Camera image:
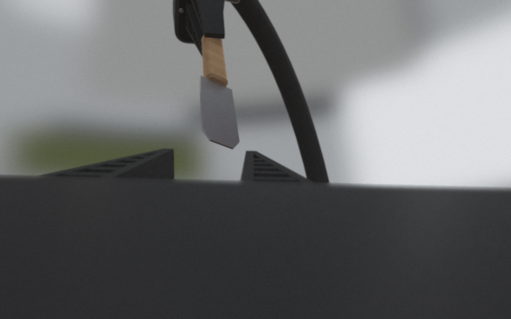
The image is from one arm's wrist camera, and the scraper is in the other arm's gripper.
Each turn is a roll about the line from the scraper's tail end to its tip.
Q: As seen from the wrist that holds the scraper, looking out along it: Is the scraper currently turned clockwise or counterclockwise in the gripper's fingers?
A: counterclockwise
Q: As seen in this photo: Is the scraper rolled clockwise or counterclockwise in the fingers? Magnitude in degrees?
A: clockwise, 22 degrees
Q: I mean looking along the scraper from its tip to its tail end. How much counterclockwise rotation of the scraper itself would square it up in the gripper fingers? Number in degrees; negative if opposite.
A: 22
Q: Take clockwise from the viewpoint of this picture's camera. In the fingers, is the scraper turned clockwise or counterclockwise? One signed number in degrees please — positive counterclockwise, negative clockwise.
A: -22
